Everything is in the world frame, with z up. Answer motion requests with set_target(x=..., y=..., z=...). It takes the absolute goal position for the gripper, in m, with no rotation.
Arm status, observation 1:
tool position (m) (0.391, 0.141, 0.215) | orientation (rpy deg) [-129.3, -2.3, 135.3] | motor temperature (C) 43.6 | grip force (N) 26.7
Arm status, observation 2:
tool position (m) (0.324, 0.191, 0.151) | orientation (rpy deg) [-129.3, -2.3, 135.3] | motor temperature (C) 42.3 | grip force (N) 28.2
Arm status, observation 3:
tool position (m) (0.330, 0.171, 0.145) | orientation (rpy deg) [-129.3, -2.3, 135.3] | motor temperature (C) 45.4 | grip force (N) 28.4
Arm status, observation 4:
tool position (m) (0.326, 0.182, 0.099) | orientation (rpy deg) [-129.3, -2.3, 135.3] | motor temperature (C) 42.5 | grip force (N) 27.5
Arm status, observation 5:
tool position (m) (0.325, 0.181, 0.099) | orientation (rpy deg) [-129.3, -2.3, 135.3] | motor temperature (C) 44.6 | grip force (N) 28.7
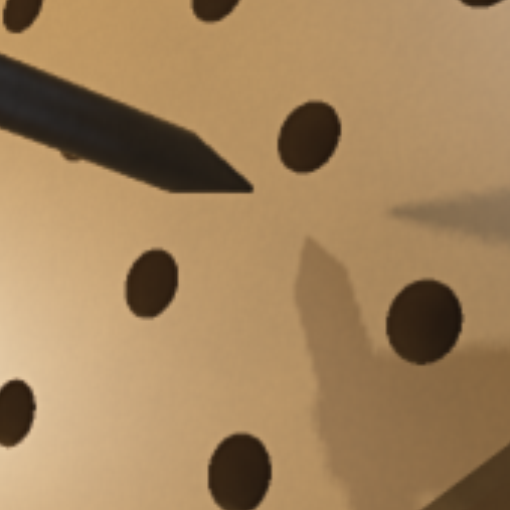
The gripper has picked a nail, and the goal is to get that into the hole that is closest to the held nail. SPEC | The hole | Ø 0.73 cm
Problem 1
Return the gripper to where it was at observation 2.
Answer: set_target(x=0.324, y=0.191, z=0.151)

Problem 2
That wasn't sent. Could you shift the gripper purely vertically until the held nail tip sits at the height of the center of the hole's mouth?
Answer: set_target(x=0.325, y=0.181, z=0.093)

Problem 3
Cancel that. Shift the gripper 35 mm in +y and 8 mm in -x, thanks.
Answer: set_target(x=0.317, y=0.216, z=0.099)
